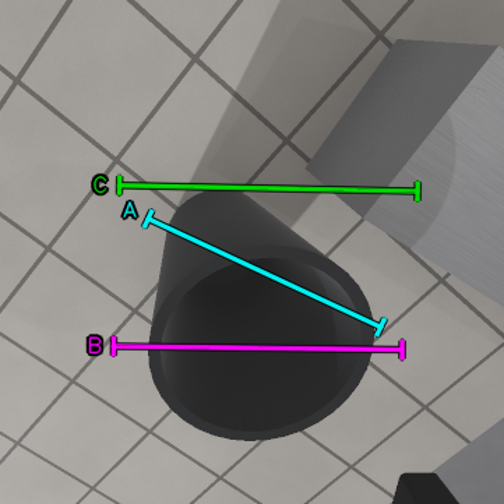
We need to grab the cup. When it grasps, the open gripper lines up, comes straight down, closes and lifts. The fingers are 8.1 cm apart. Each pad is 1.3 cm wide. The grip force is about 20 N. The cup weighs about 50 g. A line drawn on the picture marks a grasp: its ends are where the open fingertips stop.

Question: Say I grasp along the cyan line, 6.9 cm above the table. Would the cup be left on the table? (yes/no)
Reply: no
